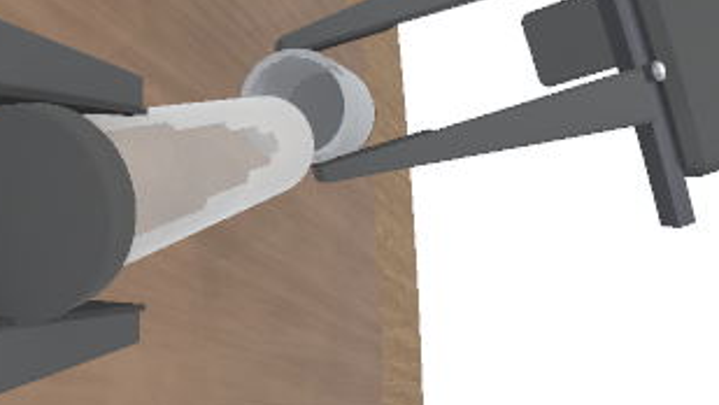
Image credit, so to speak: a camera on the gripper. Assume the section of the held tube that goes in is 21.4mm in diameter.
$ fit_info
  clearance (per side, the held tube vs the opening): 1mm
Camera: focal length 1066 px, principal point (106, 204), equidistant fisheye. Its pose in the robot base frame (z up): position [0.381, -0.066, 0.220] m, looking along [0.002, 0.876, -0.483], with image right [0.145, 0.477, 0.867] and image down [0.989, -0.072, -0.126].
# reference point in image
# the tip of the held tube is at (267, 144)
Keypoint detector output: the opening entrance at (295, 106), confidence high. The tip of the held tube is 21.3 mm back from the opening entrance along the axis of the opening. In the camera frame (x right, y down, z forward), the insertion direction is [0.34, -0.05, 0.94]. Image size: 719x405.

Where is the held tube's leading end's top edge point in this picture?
(266, 100)
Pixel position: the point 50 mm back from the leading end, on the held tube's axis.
(194, 164)
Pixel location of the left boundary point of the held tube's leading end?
(225, 144)
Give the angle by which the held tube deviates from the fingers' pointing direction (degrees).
15.9°
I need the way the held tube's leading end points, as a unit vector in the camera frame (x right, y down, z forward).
[0.39, -0.12, 0.91]
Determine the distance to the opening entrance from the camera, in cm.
25.4 cm
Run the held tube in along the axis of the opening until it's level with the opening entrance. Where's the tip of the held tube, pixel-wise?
(284, 145)
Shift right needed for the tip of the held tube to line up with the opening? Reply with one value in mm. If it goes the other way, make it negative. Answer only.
+2.7
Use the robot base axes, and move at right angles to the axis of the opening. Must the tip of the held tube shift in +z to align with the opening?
Yes
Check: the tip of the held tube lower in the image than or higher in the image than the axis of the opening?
Lower
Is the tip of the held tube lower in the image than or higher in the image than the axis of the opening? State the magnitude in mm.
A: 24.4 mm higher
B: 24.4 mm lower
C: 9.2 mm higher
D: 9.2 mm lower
D
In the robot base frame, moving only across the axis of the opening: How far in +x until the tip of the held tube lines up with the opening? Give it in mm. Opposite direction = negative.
-8.7
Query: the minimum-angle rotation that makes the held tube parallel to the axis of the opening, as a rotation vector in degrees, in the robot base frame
[-4, -1, -3]
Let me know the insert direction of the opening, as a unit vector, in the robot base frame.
[0.00, 0.99, -0.15]
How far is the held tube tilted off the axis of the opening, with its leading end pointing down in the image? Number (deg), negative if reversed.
-4.1
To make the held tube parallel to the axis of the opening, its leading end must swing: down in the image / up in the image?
Down
